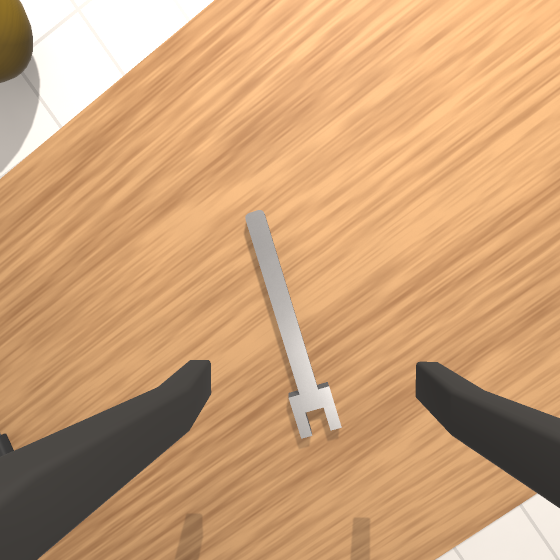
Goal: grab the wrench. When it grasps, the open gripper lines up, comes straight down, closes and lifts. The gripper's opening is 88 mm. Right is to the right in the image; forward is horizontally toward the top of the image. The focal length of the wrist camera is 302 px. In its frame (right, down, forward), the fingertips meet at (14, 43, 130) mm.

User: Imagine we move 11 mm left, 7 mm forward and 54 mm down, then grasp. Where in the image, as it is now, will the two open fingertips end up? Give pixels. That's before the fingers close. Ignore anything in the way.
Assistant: (216, 333) and (360, 334)

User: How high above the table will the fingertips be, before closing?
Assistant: 28 mm

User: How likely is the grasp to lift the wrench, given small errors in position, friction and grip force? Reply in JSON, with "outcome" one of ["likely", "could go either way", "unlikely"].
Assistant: {"outcome": "unlikely"}

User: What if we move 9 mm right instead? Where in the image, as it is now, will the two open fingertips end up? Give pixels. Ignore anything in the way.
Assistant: (231, 378) and (437, 380)
